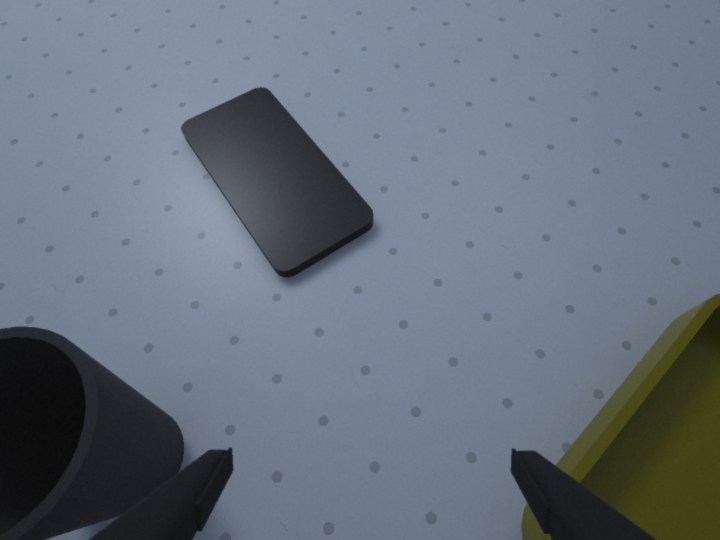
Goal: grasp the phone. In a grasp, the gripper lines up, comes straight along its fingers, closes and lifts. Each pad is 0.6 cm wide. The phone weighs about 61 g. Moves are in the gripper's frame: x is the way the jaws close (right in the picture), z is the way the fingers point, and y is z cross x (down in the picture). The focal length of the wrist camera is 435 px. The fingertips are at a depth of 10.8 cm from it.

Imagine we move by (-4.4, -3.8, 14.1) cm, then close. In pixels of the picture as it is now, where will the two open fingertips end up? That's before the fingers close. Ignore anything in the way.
(229, 253) and (352, 252)

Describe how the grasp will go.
It slips out of the fingers as they lift.

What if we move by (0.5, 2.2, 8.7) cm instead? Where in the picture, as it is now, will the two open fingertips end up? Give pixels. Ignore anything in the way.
(305, 396) and (458, 396)

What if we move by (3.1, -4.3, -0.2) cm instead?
(353, 291) and (657, 290)

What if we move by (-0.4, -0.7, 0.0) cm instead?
(214, 432) and (494, 433)

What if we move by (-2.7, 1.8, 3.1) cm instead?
(181, 458) and (393, 458)
